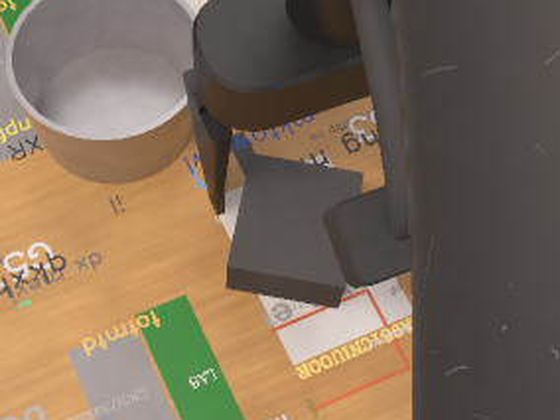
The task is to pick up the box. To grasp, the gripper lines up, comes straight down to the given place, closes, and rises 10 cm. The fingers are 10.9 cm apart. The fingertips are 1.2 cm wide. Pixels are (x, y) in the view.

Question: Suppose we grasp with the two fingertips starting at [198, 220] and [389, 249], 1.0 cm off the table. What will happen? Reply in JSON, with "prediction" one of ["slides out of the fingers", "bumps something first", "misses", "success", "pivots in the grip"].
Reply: {"prediction": "success"}
